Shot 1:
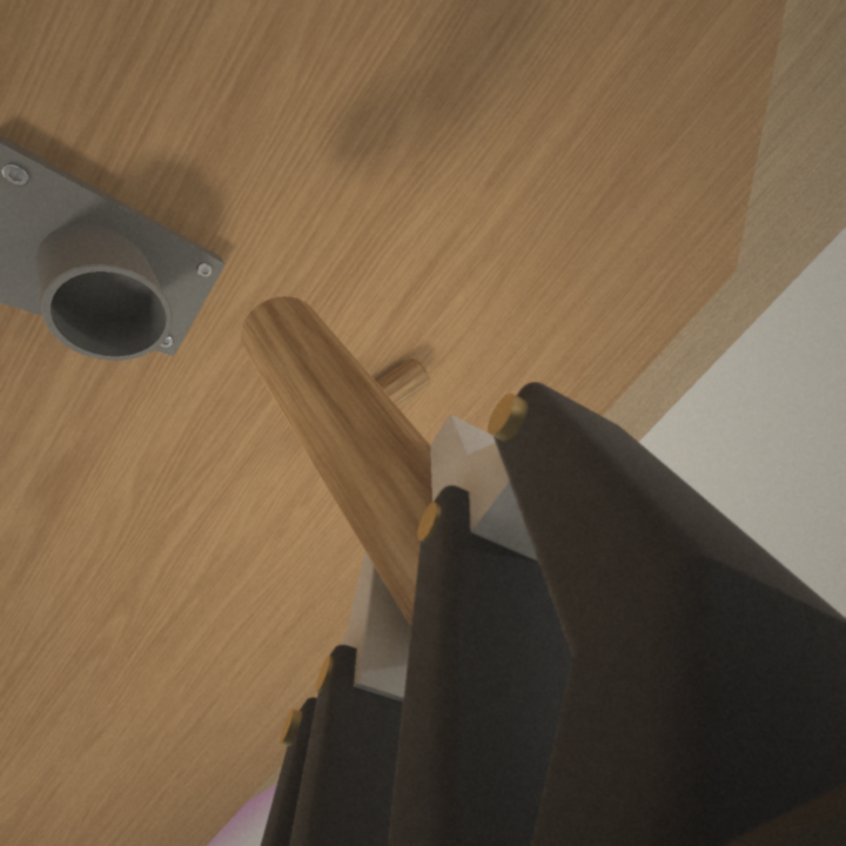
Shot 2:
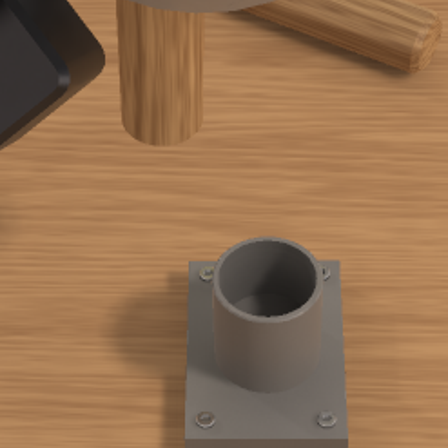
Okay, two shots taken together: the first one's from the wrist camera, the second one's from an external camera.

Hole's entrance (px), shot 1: (112, 316)
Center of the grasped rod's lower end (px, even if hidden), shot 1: (279, 329)
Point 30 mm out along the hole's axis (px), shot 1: (131, 375)
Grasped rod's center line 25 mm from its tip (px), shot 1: (319, 384)
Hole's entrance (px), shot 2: (267, 278)
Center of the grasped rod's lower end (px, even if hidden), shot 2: (162, 122)
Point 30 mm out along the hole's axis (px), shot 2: (267, 200)
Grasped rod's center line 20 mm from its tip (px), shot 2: (161, 64)
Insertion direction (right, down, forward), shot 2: [0.05, 0.65, 0.76]
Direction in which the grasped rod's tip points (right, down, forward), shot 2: [0.02, 0.66, 0.75]
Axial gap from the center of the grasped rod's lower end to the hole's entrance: 33.7 mm
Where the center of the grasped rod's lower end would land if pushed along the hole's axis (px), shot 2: (168, 209)
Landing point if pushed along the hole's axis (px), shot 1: (238, 277)

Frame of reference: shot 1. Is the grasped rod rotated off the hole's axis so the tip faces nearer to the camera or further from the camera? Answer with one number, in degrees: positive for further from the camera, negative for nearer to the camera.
-1.4

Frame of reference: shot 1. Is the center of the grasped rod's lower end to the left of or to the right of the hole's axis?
Right

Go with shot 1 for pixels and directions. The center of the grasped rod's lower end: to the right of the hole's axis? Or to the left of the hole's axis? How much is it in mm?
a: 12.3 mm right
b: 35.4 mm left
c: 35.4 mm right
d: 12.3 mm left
c

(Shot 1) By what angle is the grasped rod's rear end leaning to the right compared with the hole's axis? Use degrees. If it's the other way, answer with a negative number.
-1.0
